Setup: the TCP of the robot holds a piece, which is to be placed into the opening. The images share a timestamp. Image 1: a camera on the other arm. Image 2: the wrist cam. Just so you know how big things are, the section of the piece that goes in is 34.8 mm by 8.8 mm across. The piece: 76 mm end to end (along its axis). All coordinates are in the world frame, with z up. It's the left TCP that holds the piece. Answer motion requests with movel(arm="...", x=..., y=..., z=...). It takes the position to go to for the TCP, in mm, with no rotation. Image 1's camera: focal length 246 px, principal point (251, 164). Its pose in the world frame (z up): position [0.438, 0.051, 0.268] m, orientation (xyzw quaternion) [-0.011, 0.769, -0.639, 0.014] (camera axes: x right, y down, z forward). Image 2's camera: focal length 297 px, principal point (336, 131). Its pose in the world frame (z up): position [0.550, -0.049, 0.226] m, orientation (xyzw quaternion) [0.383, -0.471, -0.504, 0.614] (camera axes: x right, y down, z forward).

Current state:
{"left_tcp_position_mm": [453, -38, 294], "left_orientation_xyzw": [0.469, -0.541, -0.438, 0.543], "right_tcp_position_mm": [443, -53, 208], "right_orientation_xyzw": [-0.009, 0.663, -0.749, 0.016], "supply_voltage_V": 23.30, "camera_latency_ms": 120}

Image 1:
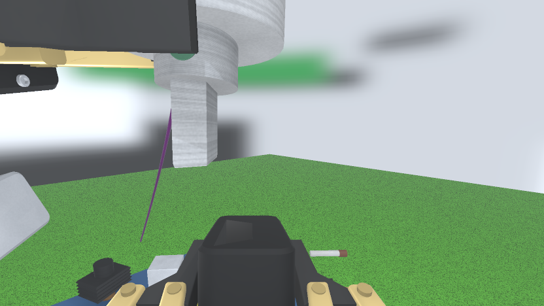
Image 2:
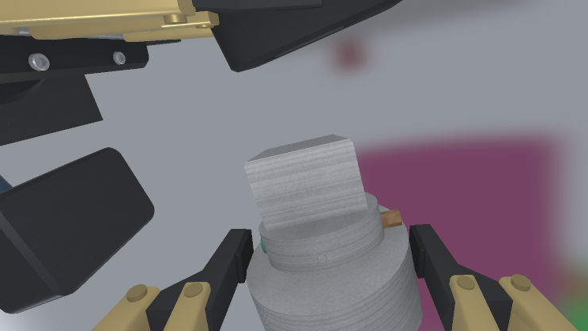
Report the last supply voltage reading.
23.30 V
